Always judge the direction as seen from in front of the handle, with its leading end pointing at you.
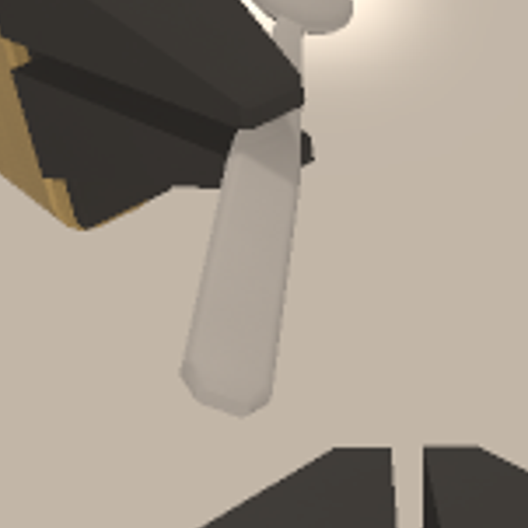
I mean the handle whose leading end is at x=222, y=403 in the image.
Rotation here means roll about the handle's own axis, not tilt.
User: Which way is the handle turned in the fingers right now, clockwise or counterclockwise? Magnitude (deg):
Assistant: clockwise, 31.1 degrees

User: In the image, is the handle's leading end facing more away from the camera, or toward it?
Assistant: toward

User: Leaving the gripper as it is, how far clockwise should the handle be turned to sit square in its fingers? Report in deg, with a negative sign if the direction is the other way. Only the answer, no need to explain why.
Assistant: -31.1
